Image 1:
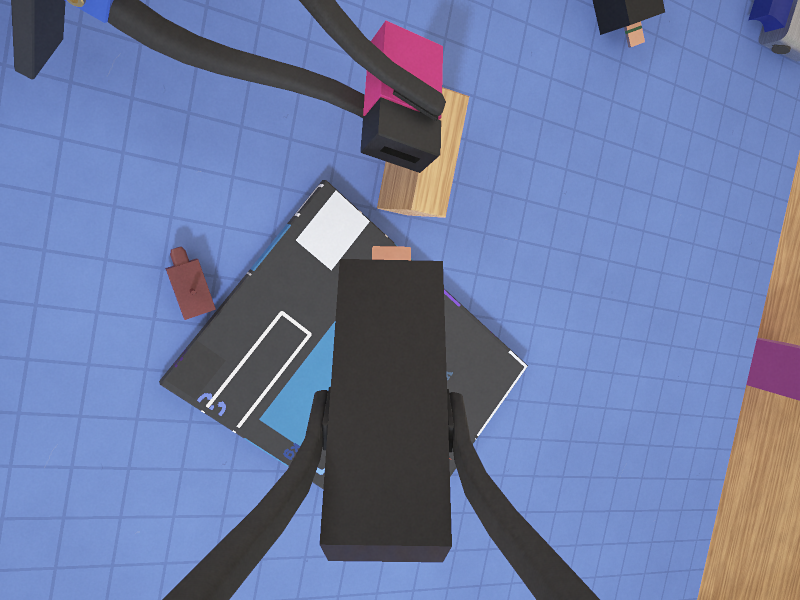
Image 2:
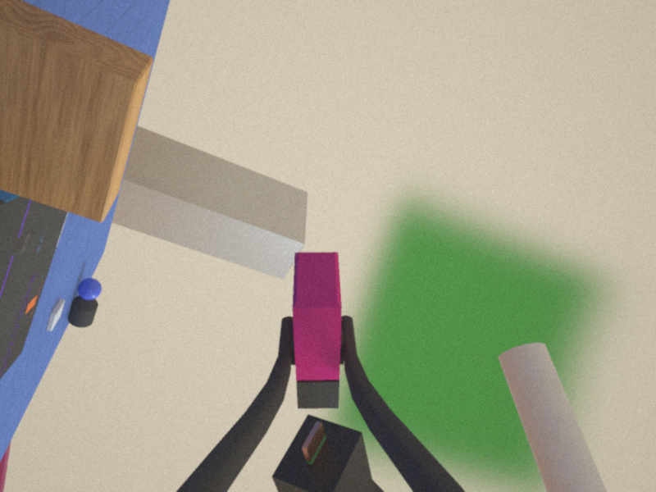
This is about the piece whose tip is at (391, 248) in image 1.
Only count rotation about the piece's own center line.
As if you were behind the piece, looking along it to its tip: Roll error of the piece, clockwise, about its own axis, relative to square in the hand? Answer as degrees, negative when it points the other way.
0.0
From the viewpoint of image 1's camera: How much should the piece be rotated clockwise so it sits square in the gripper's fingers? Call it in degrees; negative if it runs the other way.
0.0
